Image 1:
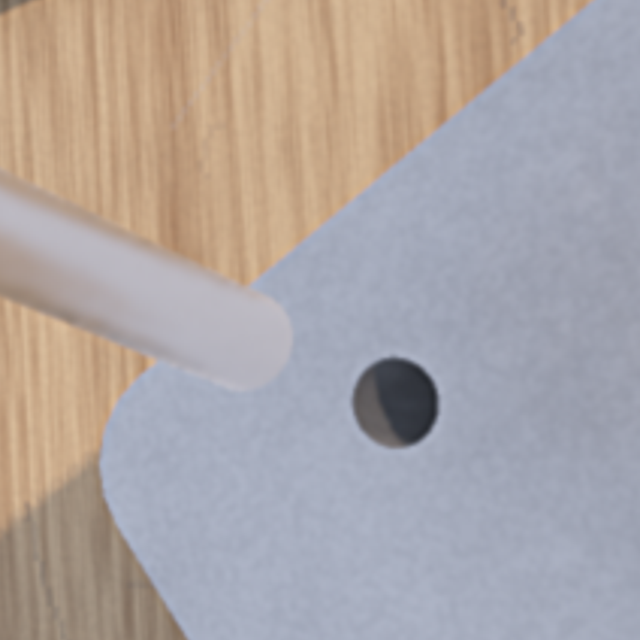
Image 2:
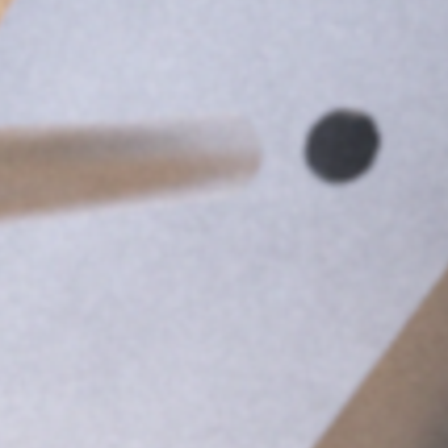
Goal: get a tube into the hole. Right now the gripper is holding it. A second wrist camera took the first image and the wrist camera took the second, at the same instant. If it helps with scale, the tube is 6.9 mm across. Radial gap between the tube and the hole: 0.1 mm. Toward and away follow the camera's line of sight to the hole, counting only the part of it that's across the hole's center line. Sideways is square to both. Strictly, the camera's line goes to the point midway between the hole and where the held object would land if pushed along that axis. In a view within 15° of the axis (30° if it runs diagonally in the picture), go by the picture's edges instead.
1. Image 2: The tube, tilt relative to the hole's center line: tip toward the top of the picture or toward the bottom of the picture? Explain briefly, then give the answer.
Tip at [221, 154]
30 mm back along its center line: [42, 172]
If it were straight, that would be at [42, 86]
The difference has a component of 79.5 px toward the bottom of the picture
At about 14.64 px/mm, that's 79.5 / 14.64 = 5.4 mm
Its rear end leans asin(5.4 / 30) = 10° that way, so its tip points toward the top of the picture
Answer: up

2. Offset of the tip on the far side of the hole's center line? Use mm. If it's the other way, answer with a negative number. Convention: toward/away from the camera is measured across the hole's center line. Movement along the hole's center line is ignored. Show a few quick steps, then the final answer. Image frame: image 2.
Image 2: tip at [221, 154], hole at [341, 145]
Image 1: tip at [245, 341], hole at [395, 403]
Let g be the gap along the axis, d the offset away from image 2's camera, and s the offset downward in image 2
s ≈ 4.4 mm
In image 2 it looks 8.2 mm out along the axis: 0.4 g + 0.92 d - 0.03 s = 8.2
In image 1 it looks 9.6 mm out along the axis: 0.42 g - 0.61 d - 0.67 s = 9.6
Solving: g = 26.4 mm, d = -2.4 mm
Answer: -2.4

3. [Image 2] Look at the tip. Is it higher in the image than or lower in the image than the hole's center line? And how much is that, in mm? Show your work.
Tip at [221, 154], hole at [341, 145]
Gap along the axis ≈ 26.4 mm
Pushed straight in, it lands at [342, 200]
Its miss has a component of 50.5 px toward the bottom of the picture
Scale that way ≈ 11.39 px/mm
Offset = 50.5 / 11.39 = 4.4 mm
Answer: 4.4 mm lower
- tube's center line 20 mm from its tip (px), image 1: [113, 283]
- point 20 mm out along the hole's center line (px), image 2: [252, 107]
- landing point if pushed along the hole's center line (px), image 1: [410, 339]

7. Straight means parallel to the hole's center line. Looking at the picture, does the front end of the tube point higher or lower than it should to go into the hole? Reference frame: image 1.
lower

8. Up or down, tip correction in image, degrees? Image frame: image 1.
Up 11°
